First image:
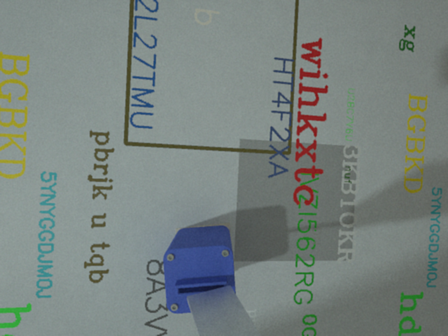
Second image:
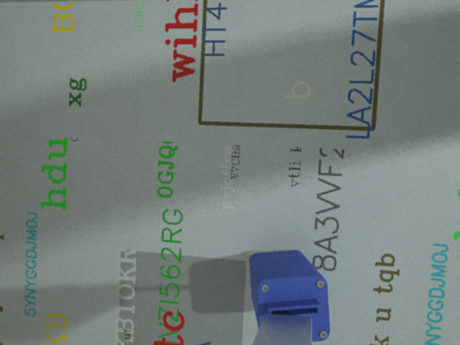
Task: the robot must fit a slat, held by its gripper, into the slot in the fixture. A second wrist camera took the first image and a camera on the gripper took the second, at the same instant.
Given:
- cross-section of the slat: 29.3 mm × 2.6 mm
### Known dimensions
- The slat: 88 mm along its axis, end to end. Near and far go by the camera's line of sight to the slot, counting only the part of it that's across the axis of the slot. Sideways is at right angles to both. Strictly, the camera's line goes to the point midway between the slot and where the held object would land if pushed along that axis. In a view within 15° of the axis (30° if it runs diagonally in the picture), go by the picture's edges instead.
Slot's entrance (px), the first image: (201, 289)
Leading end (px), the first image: (209, 292)
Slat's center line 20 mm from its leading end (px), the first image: (218, 312)
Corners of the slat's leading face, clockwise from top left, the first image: (186, 296), (230, 285), (230, 288), (187, 299)
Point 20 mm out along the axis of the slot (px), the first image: (199, 306)
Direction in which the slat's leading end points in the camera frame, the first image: [-0.33, -0.15, 0.93]
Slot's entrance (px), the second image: (294, 312)
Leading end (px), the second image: (287, 317)
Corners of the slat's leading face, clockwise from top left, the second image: (265, 313), (311, 316), (312, 321), (265, 317)
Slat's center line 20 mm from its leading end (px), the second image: (284, 331)
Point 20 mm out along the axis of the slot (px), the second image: (303, 331)
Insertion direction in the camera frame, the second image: [-0.02, -0.03, 1.00]
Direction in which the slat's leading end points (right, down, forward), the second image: [0.29, 0.10, 0.95]
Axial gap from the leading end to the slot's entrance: 4.6 mm
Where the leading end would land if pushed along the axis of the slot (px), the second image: (286, 313)
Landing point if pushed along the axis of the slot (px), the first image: (209, 288)
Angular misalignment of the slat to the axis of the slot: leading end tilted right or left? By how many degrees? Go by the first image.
19 degrees left
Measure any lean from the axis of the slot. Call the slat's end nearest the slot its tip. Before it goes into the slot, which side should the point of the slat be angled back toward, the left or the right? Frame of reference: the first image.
It should be angled back toward the right.
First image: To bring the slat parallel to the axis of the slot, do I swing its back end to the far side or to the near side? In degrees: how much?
5 degrees to the near side
